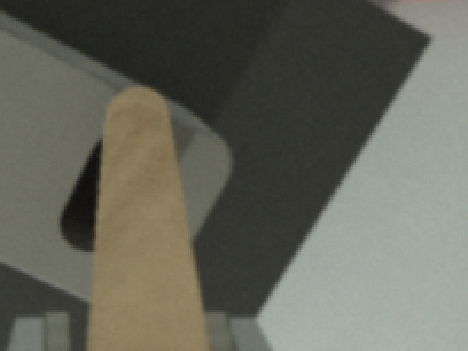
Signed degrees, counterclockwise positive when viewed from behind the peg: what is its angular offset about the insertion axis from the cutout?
+25
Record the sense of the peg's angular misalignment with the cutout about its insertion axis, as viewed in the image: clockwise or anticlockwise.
anticlockwise
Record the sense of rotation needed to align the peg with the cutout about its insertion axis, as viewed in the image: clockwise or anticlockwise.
clockwise
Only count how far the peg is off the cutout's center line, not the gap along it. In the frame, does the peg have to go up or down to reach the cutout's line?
It has to go down in the frame.
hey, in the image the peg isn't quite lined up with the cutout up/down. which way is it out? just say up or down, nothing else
up
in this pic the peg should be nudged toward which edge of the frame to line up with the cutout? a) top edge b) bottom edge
b
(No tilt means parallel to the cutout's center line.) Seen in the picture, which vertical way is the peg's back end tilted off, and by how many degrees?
Down, 5°
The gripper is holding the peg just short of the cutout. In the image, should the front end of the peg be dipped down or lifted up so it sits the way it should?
down
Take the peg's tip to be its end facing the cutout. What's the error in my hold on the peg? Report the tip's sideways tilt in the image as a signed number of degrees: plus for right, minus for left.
5°
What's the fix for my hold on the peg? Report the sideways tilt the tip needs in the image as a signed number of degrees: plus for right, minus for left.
-5°
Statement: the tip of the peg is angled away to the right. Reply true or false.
true
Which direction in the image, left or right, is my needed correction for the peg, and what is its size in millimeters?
Left, 4.8 mm
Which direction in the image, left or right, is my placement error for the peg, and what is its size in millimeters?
Right, 4.8 mm
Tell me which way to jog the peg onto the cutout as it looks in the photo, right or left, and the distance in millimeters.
Left, 4.8 millimeters
